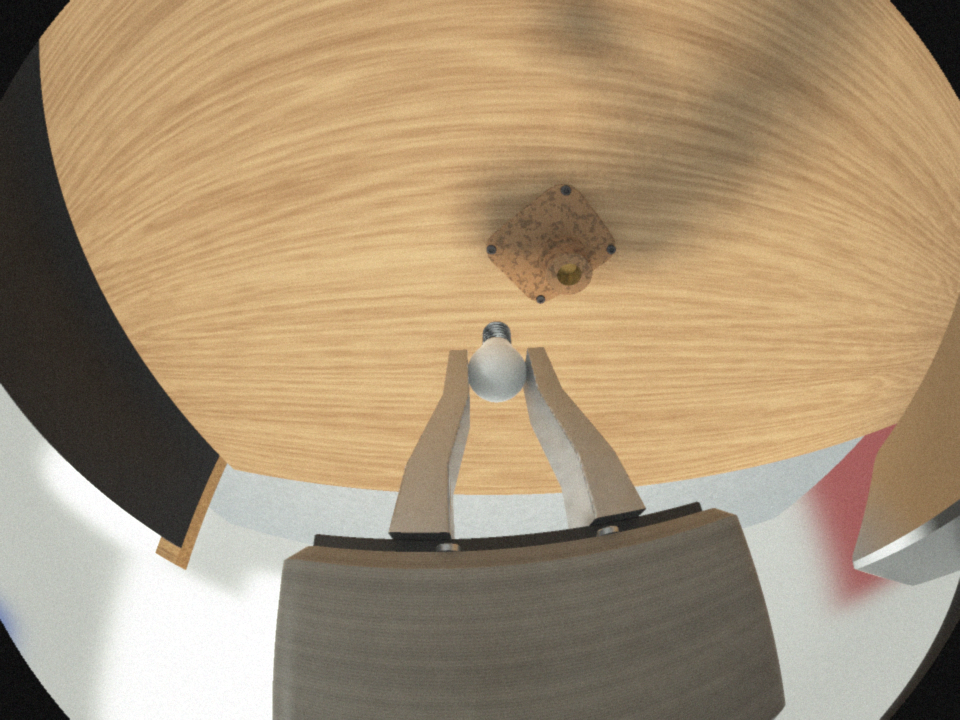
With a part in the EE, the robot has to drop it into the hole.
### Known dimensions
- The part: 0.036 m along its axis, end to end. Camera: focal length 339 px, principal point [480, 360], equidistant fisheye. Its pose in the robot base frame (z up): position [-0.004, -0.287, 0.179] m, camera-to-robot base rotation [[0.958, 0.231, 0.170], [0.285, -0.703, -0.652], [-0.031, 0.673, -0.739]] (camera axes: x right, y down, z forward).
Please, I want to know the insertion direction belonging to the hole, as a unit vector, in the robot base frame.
[0.00, 0.00, -1.00]
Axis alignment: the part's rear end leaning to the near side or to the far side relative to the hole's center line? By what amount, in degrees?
near side, 3°
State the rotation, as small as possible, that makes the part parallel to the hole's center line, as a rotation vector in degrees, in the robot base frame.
[3, 1, 0]
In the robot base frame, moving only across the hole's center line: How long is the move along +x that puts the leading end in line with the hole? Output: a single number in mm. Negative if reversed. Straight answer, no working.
35
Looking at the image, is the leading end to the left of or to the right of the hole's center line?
left
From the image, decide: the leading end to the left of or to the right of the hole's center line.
left
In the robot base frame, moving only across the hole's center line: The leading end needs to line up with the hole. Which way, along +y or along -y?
+y
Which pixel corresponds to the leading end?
[496, 332]
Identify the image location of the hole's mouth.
[569, 274]
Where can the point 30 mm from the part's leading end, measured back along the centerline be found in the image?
[496, 381]
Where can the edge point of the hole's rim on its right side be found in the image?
[581, 272]
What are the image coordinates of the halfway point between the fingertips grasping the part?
[496, 367]
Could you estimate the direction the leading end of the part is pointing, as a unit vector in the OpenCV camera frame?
[0.04, -0.63, 0.78]
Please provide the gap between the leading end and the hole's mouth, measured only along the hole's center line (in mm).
44 mm
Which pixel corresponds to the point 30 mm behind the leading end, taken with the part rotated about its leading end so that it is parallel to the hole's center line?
[497, 384]
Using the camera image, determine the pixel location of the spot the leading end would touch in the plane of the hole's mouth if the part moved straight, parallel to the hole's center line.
[496, 281]
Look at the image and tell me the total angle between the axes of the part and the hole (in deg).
3°
